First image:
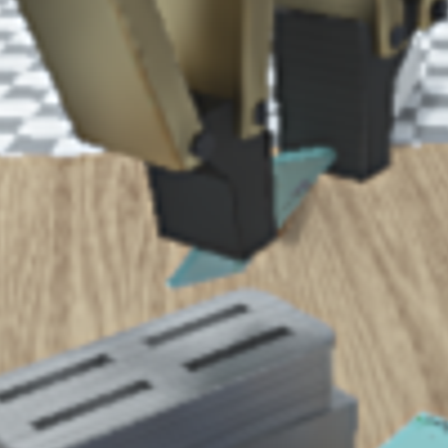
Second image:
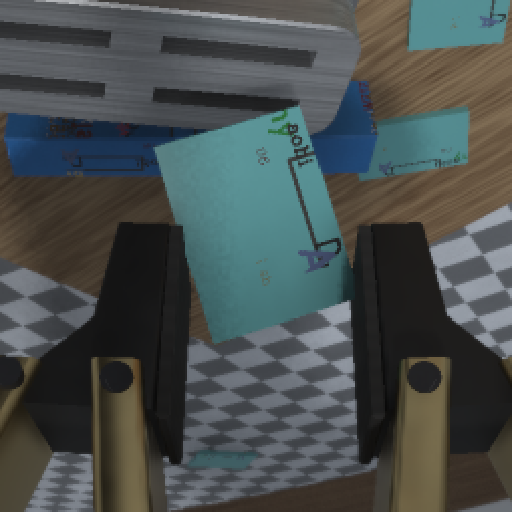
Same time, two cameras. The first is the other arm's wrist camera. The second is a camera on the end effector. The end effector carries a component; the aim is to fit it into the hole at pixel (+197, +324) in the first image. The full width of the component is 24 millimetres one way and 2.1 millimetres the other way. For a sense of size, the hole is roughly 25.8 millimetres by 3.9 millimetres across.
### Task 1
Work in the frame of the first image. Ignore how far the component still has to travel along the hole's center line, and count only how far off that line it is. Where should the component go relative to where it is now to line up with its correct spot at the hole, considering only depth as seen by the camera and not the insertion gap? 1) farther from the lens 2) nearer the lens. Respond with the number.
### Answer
1
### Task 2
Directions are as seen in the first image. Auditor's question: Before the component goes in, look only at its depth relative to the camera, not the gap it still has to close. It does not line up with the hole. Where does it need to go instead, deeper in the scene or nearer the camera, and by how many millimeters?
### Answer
Deeper in the scene, 4.5 mm
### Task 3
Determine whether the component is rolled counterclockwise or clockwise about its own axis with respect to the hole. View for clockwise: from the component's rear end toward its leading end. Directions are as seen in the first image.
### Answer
counterclockwise
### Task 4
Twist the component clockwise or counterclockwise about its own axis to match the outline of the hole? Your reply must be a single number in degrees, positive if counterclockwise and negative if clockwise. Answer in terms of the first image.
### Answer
-12
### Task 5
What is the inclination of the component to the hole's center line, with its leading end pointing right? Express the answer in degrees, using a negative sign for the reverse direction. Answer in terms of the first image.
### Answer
-32
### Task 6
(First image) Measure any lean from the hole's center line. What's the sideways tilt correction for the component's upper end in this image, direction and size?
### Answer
Left, 32°
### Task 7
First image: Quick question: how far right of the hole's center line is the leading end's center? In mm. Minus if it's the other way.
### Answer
1.4
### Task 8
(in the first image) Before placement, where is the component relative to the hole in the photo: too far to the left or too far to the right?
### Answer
It's too far to the right.
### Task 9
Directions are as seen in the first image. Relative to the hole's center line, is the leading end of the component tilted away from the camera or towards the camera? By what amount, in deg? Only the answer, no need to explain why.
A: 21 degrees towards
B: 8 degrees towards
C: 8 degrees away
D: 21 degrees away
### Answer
C
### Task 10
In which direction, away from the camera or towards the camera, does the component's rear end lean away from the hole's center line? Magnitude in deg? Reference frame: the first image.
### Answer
towards, 8 degrees
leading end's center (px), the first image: (205, 277)
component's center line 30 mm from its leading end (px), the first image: (295, 162)
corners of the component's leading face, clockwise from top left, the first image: (165, 282), (235, 265), (242, 273), (172, 290)
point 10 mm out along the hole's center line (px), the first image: (197, 279)
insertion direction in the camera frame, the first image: [0.04, 0.90, 0.43]
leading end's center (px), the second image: (227, 126)
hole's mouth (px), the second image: (239, 52)
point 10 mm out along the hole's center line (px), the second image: (242, 97)
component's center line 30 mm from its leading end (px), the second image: (283, 308)
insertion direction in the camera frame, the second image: [-0.07, -0.75, 0.66]
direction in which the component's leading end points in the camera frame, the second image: [-0.29, -0.94, 0.16]
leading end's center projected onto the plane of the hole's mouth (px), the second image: (224, 69)
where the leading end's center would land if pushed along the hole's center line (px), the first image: (204, 335)
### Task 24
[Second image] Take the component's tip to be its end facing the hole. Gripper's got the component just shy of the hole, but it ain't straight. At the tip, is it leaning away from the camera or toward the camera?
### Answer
Toward
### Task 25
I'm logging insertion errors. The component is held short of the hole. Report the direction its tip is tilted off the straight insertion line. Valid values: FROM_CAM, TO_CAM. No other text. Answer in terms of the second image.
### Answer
TO_CAM
